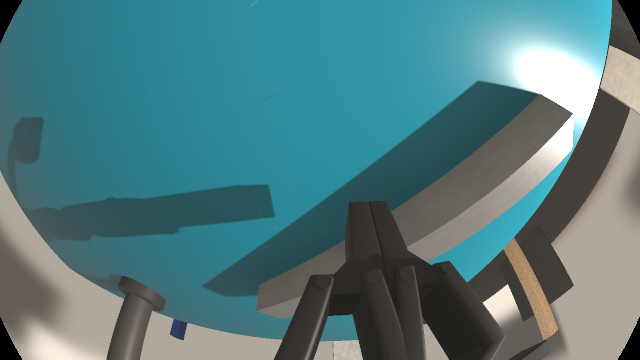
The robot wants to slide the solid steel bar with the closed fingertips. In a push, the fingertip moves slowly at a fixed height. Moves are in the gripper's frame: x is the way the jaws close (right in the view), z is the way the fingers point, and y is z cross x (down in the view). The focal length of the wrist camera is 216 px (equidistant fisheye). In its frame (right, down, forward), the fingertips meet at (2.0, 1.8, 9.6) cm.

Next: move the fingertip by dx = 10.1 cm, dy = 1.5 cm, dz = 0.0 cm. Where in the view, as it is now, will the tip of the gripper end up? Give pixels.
(501, 222)

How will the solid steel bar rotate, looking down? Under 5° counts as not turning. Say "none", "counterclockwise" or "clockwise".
clockwise

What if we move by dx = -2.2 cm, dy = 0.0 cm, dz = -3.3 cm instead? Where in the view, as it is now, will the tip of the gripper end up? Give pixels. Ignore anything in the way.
(318, 290)

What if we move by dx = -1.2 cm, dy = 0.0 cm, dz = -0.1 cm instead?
(339, 223)
